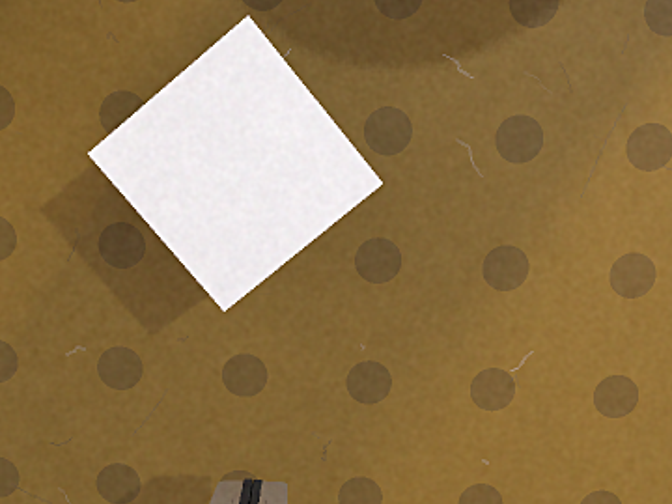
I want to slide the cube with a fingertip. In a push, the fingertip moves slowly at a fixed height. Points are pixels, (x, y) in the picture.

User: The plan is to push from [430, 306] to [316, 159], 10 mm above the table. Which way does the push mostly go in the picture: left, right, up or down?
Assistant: up

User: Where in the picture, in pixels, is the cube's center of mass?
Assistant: [245, 161]

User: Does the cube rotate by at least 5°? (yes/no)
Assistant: yes
